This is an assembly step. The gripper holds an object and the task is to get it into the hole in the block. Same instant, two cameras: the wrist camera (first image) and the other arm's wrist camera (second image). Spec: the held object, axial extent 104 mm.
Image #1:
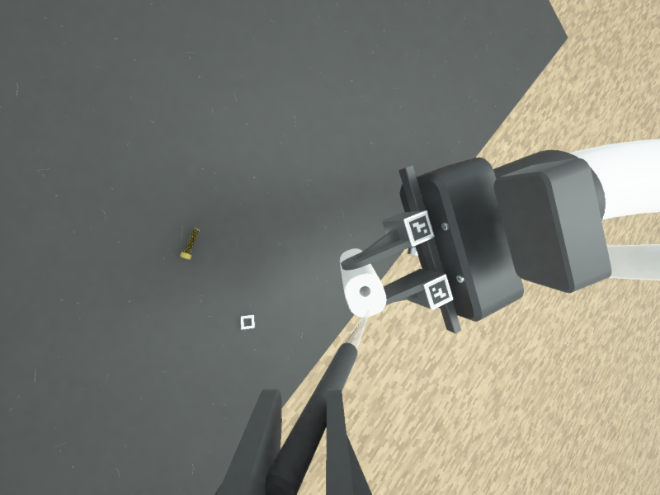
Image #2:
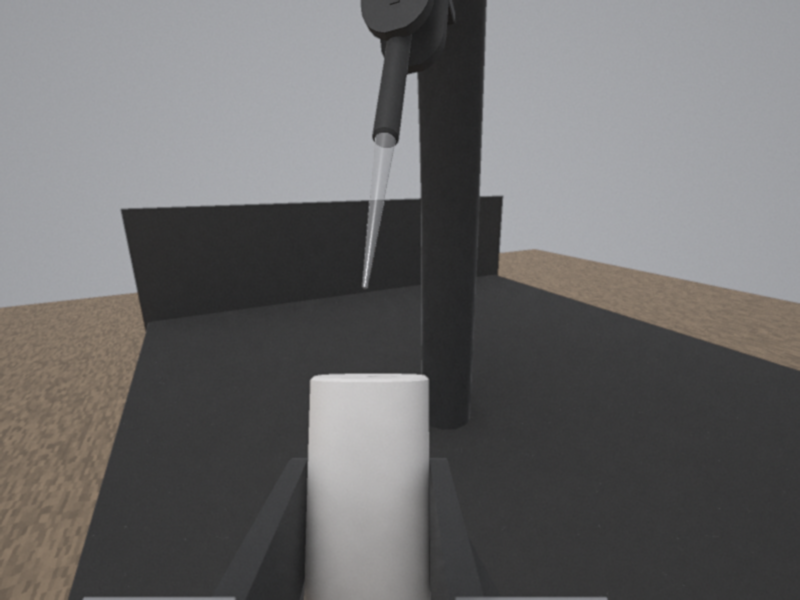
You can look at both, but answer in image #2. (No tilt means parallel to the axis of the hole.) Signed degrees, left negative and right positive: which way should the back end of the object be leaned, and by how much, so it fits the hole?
-6°
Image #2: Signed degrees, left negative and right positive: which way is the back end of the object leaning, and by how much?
+6°
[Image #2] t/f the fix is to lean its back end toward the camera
true
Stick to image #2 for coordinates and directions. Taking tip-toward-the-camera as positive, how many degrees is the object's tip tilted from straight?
15 degrees
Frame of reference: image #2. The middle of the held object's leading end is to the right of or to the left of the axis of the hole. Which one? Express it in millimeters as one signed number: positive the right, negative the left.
-3.9
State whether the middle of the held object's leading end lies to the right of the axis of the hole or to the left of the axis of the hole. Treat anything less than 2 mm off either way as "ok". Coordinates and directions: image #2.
Left
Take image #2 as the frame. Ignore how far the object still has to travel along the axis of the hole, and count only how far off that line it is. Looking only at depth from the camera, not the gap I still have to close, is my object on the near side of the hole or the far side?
It's on the far side.
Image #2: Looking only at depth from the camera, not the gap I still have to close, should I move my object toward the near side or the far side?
Toward the near side.
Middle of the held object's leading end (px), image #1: [368, 311]
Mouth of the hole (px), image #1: [365, 291]
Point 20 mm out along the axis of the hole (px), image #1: [369, 303]
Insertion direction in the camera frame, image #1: [0.00, -0.16, 0.99]
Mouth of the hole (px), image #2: [382, 376]
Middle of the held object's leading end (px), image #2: [364, 287]
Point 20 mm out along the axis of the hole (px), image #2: [382, 281]
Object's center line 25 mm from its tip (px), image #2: [377, 194]
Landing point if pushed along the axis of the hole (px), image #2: [363, 375]
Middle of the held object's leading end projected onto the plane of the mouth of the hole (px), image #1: [364, 299]
